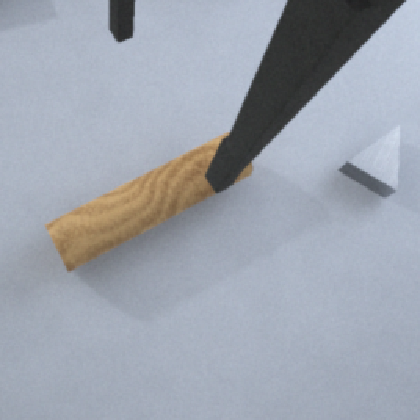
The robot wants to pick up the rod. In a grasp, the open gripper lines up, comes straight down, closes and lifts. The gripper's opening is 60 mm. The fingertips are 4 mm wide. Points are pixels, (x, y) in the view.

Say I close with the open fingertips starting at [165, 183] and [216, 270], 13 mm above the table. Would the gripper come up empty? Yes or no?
Yes
